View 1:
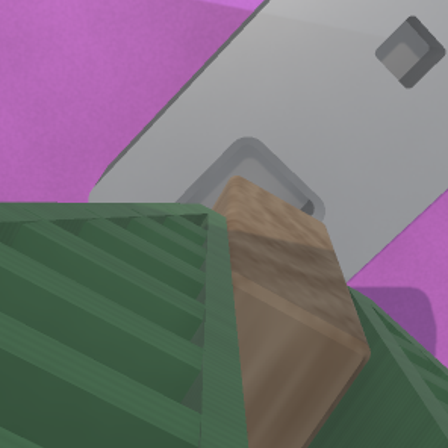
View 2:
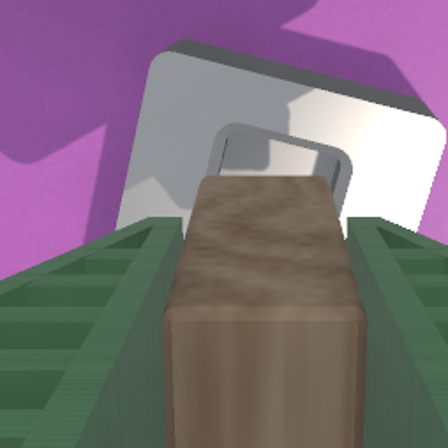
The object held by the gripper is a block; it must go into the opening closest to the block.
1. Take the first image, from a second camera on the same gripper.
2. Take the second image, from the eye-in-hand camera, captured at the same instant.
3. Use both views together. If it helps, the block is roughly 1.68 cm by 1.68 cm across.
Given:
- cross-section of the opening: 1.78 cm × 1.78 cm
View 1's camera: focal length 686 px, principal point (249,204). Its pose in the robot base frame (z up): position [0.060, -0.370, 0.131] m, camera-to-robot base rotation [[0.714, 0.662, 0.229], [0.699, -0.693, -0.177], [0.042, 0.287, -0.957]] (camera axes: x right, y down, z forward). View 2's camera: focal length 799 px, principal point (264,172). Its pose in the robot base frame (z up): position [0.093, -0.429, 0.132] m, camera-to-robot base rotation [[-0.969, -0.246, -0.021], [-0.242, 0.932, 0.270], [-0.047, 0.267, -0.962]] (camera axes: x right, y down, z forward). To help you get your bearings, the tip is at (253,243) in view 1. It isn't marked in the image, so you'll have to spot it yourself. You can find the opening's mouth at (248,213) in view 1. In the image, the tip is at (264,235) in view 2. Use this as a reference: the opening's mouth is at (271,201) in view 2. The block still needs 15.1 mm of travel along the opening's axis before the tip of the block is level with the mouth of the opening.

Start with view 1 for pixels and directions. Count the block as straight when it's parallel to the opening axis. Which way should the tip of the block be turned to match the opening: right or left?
Left

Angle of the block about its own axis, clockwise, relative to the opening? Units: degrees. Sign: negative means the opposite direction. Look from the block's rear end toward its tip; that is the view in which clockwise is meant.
-14.0

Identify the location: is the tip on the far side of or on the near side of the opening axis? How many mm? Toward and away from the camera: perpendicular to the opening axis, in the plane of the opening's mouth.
far side, 0.3 mm

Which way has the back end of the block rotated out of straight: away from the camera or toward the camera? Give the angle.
Toward the camera, 1.6°

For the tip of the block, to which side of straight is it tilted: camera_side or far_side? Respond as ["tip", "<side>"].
["tip", "far_side"]

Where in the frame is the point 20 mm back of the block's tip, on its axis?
(254,295)

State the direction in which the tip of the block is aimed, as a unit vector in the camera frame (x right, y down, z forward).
[0.00, -0.27, 0.96]

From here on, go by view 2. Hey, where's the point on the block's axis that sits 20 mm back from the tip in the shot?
(264,297)

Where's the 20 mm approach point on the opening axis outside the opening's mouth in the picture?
(265,249)

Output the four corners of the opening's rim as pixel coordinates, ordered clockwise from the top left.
(227,131), (344,160), (313,268), (201,240)

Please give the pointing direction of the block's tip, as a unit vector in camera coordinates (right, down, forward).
[0.00, -0.27, 0.96]

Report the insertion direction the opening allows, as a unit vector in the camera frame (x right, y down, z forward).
[0.05, -0.27, 0.96]

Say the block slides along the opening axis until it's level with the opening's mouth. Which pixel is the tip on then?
(269,200)

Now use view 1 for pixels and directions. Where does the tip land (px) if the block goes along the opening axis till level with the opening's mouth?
(249,214)

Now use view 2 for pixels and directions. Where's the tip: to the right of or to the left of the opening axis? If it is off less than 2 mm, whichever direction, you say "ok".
ok
